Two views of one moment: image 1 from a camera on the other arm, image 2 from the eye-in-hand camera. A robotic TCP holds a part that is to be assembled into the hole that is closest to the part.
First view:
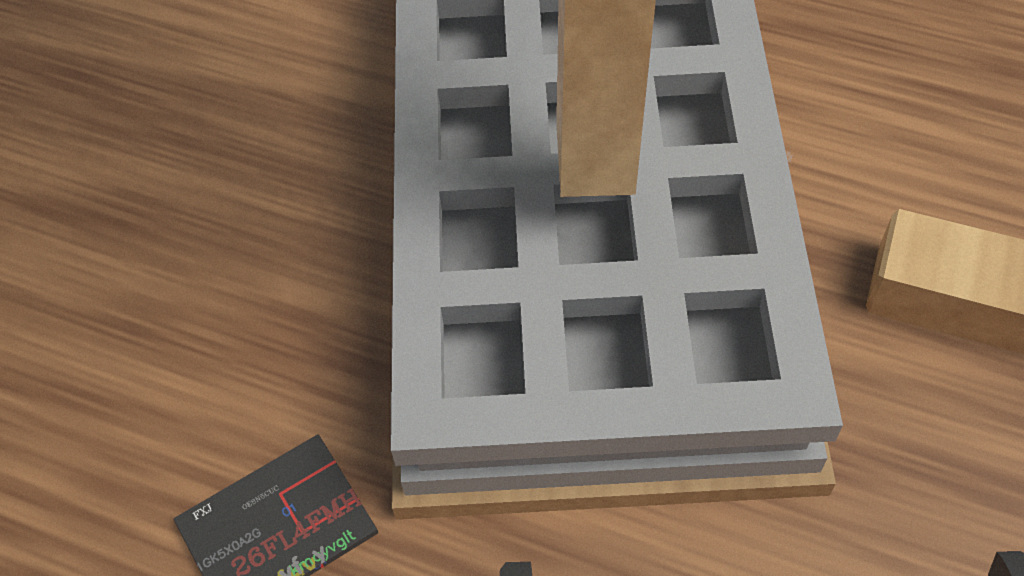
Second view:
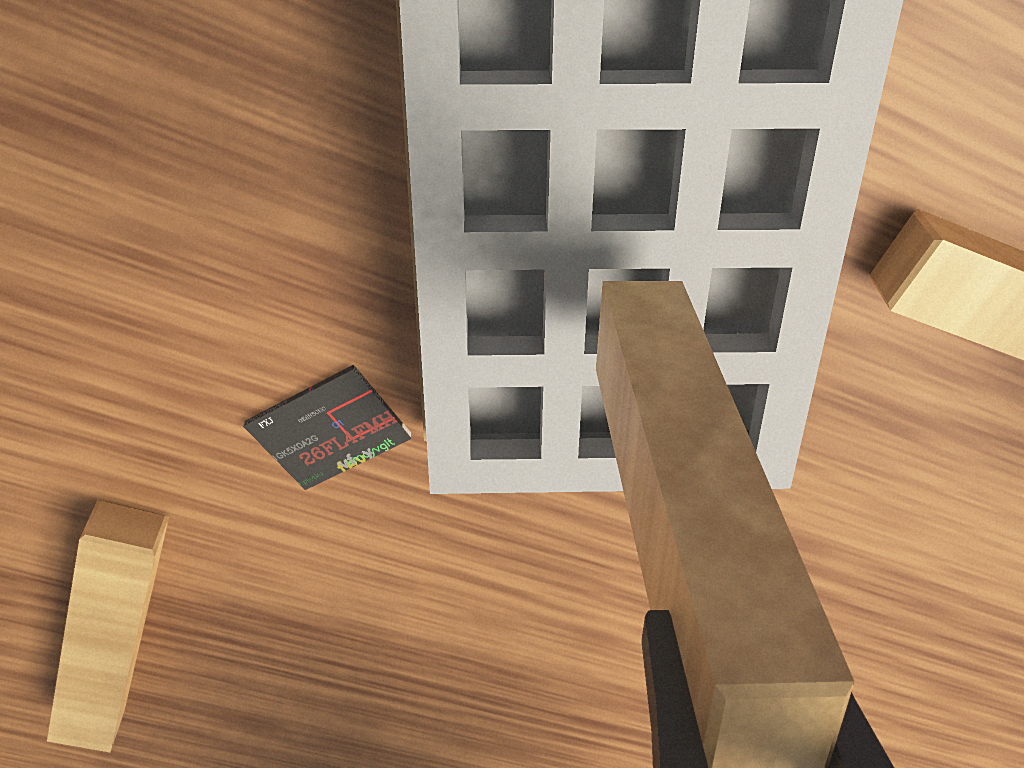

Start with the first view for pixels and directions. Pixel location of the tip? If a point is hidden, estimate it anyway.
(594, 162)
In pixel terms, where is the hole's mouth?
(594, 221)
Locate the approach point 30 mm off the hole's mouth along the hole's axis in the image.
(598, 123)
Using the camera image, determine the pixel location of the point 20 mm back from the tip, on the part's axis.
(599, 86)
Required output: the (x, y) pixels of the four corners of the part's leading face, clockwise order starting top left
(561, 132), (623, 130), (629, 194), (565, 195)
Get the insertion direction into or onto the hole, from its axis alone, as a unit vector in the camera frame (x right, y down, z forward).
[0.04, 0.53, 0.85]
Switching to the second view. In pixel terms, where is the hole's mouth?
(625, 312)
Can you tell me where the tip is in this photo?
(637, 323)
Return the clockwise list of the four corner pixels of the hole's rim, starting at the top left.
(588, 269), (670, 268), (660, 353), (584, 354)
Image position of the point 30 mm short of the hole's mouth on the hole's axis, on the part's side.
(647, 409)
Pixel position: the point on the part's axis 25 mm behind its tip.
(661, 401)
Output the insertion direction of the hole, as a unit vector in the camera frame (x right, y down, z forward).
[-0.03, -0.59, 0.81]
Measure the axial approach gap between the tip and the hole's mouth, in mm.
12.0
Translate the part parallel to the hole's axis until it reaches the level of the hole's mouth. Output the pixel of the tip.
(628, 288)
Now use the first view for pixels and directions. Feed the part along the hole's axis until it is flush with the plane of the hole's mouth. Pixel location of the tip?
(593, 199)
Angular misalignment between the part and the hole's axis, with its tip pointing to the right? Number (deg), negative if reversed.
-1
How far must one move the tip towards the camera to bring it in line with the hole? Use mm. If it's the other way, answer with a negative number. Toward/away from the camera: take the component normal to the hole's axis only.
+5.2
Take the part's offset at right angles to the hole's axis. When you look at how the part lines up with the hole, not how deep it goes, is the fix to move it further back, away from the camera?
No
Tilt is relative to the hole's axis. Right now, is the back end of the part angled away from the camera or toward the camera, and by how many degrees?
Away from the camera, 4 degrees
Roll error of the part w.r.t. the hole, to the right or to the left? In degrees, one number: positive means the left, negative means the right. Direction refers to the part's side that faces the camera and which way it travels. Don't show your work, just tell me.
+1
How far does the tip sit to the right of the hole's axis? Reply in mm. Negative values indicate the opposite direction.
-0.4
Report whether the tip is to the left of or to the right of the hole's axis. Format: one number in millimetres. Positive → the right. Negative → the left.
-0.4
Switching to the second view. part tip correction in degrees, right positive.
2
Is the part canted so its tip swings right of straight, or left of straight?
Left
